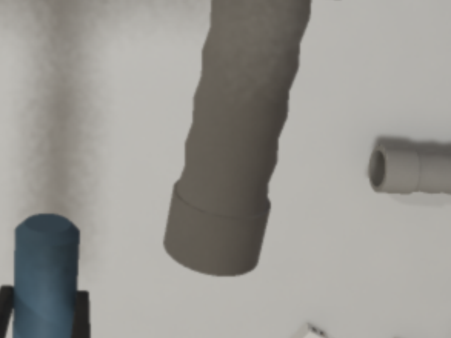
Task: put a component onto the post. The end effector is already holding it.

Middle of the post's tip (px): [47, 222]
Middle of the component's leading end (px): [210, 251]
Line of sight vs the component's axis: 62°
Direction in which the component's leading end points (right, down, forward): [-0.12, 0.92, 0.37]
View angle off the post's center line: 65°
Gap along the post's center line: 1.5 mm
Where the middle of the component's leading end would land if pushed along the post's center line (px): [209, 258]
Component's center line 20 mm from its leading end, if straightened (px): [220, 155]

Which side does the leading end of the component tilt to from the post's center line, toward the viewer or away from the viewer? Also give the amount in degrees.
3° away

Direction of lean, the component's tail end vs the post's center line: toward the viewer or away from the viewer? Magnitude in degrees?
3° toward

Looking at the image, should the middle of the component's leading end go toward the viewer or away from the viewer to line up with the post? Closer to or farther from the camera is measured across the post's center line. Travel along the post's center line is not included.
Away

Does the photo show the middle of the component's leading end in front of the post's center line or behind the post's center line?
In front

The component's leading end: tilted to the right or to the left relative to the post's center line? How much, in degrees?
5° left

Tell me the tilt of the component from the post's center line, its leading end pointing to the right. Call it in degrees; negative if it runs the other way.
-5

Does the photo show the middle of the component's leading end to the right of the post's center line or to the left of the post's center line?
Right
